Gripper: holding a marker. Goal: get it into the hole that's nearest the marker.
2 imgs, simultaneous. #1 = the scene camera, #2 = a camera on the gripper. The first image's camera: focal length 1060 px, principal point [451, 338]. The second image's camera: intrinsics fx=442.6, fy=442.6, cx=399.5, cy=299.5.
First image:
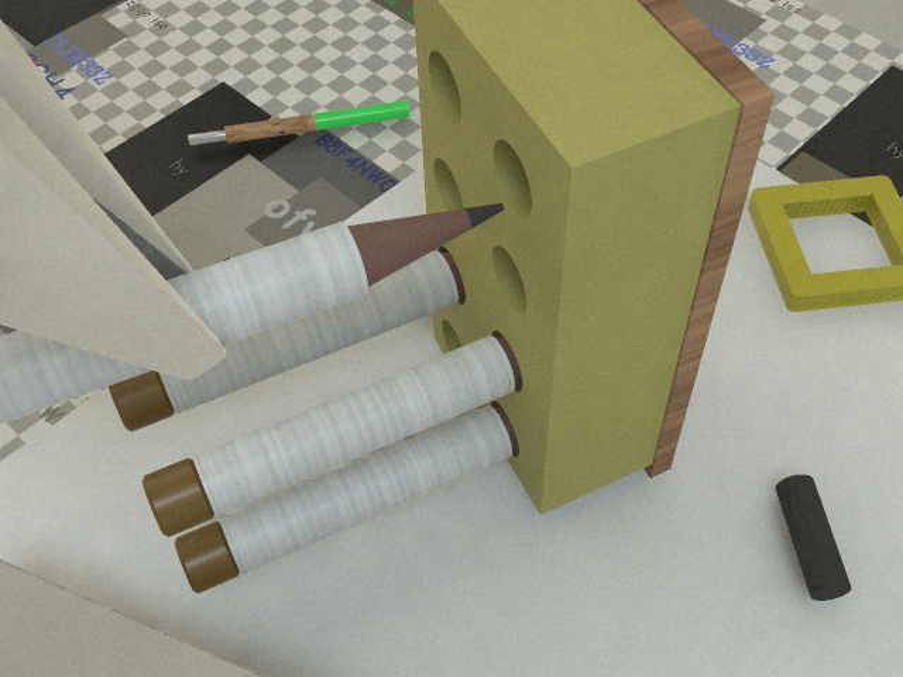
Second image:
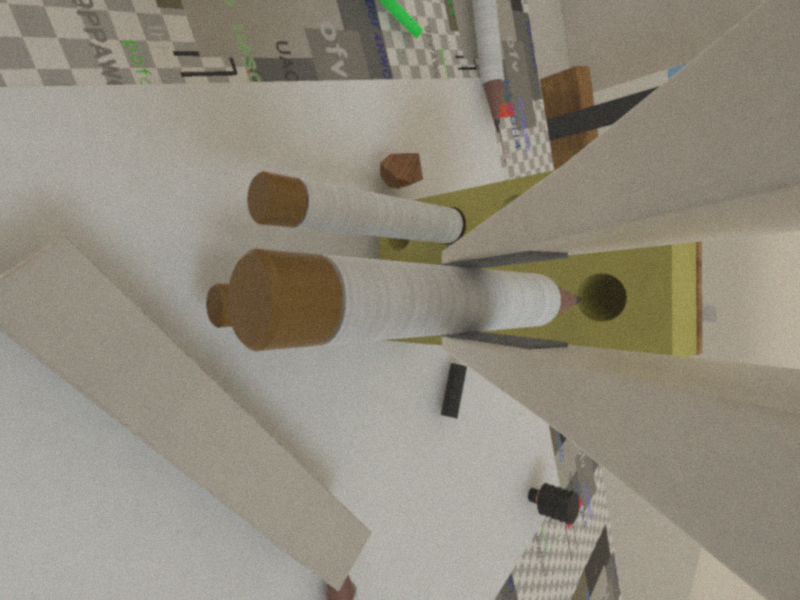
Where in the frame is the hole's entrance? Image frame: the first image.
[512, 178]
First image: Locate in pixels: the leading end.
[502, 206]
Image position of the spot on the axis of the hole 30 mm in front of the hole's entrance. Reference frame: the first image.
[388, 224]
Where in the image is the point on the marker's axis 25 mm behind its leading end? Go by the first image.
[400, 242]
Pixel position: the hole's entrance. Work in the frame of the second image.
[600, 297]
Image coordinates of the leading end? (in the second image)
[579, 300]
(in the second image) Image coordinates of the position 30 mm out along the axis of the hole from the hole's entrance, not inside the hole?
[567, 299]
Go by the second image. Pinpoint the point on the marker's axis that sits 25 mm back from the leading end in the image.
[550, 300]
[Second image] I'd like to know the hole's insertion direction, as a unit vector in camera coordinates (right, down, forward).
[0.69, -0.03, 0.72]
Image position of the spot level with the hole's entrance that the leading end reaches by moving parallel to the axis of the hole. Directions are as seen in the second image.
[582, 299]
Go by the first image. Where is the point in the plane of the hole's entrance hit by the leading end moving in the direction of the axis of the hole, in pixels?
[513, 202]
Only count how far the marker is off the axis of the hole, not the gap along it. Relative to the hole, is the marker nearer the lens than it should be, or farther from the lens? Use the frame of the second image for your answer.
Farther
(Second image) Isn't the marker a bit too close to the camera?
No
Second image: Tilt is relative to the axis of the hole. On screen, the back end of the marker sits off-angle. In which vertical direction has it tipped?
Up
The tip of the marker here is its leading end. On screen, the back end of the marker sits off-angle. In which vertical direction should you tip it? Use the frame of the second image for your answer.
Down
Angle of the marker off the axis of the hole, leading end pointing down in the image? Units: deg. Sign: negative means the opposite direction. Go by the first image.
1.3
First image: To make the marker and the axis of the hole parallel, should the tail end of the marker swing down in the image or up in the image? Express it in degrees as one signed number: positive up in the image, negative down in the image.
-1.3
